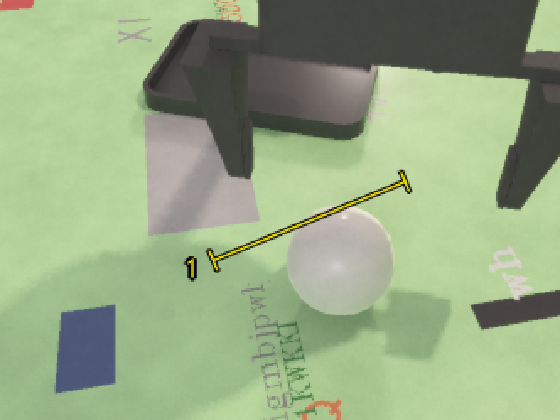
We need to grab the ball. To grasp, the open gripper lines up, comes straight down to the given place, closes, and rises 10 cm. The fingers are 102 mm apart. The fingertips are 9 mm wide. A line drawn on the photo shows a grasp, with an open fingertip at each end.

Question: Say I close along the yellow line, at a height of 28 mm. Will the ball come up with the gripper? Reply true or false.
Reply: false
